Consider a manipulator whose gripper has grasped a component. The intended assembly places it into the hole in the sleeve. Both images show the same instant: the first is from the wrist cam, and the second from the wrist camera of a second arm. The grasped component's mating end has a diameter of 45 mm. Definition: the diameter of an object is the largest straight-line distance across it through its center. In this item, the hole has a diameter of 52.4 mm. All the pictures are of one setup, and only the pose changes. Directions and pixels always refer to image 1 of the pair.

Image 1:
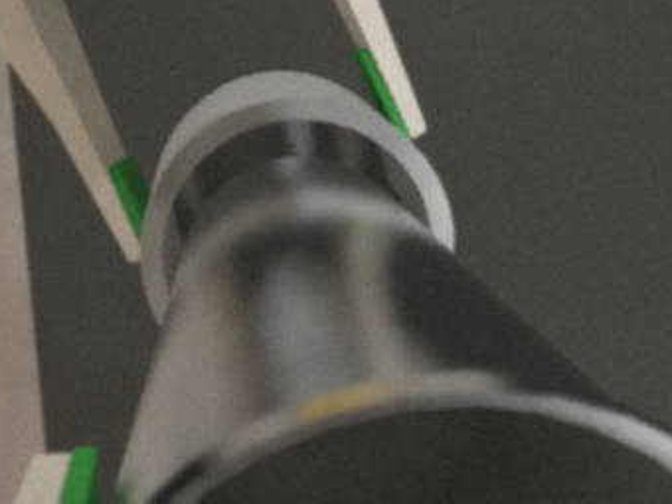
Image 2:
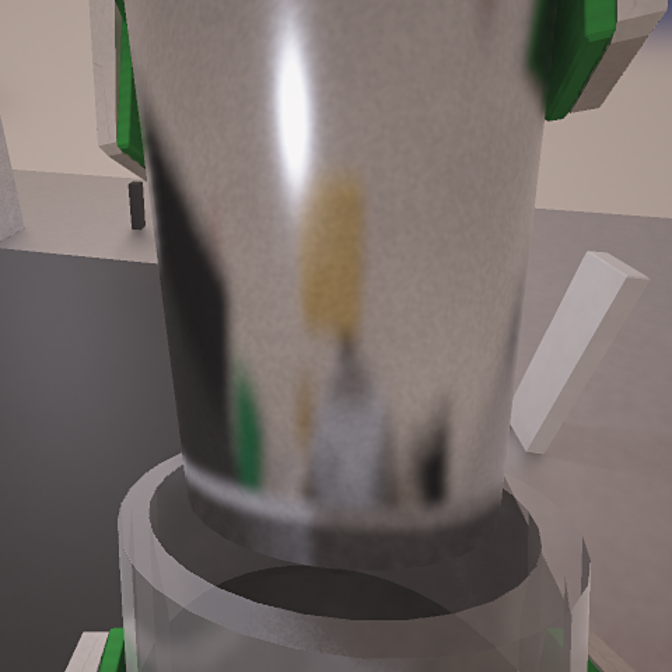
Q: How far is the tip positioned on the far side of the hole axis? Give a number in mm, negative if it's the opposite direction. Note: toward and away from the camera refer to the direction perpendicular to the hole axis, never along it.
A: 3.4

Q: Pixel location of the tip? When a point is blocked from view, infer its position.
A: [298, 270]

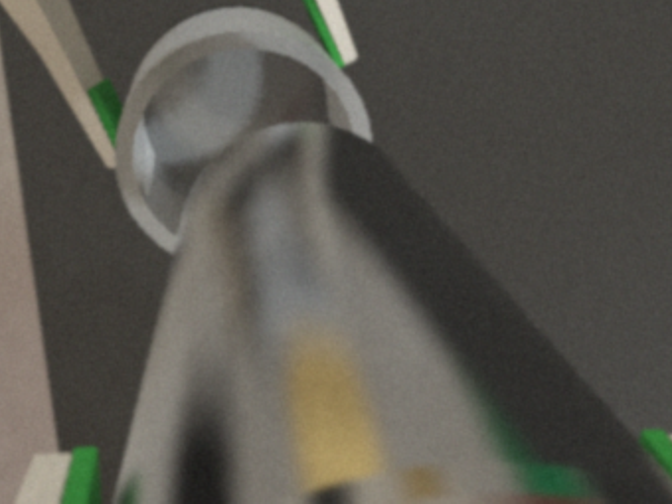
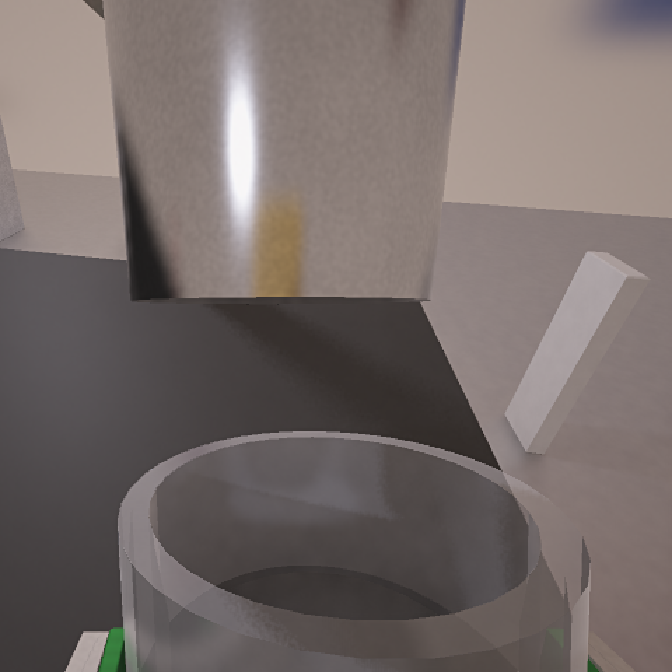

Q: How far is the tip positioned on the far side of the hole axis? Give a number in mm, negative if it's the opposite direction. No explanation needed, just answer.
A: 4.9

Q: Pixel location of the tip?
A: [298, 232]
